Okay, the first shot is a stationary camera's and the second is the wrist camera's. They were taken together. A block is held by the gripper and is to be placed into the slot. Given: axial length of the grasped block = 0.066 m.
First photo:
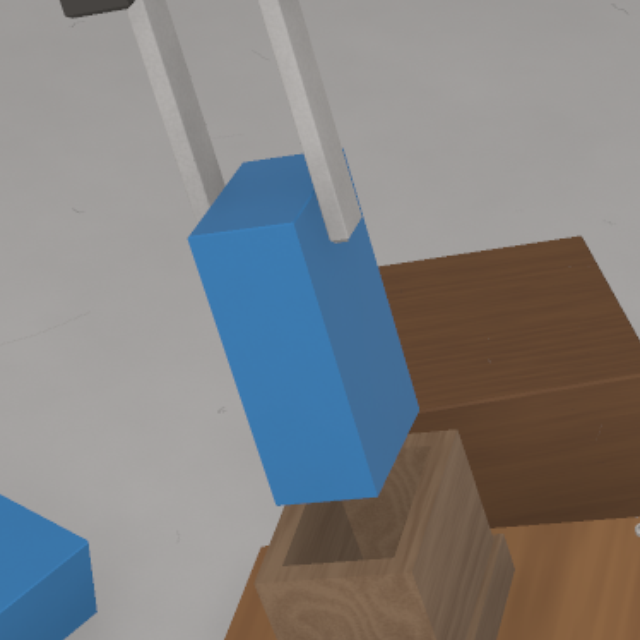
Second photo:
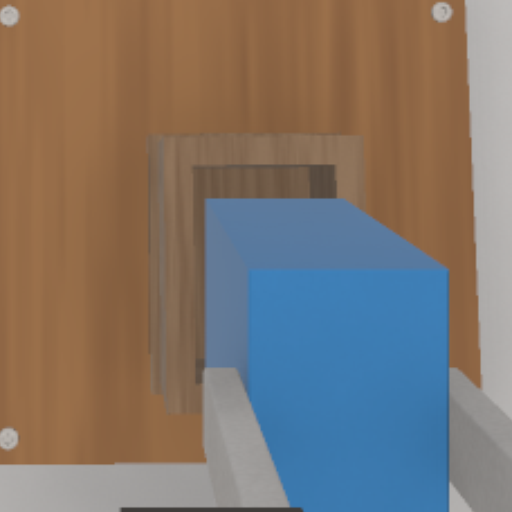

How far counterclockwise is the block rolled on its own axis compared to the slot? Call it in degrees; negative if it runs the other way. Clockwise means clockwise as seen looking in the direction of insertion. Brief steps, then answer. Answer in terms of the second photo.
Across its tip, its midline runs from (205, 304) to (343, 304)
Matched to the slot, that would run from (205, 304) to (343, 303)
So it's rolled about 0°
Final answer: 0

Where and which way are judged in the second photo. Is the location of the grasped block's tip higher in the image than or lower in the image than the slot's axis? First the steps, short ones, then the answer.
Tip at (274, 304), slot at (266, 273)
Gap along the axis ≈ 9.7 mm
Pushed straight in, it lands at (267, 299)
Its miss has a component of 26.1 px down in the image
Scale that way ≈ 5.65 px/mm
Offset = 26.1 / 5.65 = 4.6 mm
Final answer: Lower

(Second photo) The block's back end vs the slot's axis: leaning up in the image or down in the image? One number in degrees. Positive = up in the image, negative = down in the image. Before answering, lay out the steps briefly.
Tip at (274, 304)
50 mm back along its center line: (325, 386)
If it were straight, that would be at (321, 340)
The difference has a component of 46.5 px down in the image
At about 7.83 px/mm, that's 46.5 / 7.83 = 5.9 mm
Its back end leans asin(5.9 / 50) = 7° that way, so its tip points up in the image
Final answer: -7

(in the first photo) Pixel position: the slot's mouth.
(358, 504)

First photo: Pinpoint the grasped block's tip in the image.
(349, 458)

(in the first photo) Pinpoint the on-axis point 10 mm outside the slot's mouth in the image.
(345, 469)

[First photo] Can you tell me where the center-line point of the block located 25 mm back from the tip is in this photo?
(319, 360)

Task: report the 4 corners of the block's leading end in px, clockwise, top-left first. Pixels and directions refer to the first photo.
(323, 420), (420, 411), (378, 498), (276, 507)

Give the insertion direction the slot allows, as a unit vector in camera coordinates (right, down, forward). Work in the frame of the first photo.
[0.28, 0.78, 0.56]

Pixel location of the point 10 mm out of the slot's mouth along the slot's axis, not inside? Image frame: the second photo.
(273, 277)

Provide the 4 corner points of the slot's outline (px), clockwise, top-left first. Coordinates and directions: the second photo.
(192, 165), (335, 164), (342, 383), (195, 384)

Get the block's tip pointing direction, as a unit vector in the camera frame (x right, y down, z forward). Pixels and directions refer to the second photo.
[0.00, 0.00, 1.00]

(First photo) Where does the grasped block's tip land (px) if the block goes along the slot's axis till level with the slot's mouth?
(362, 491)
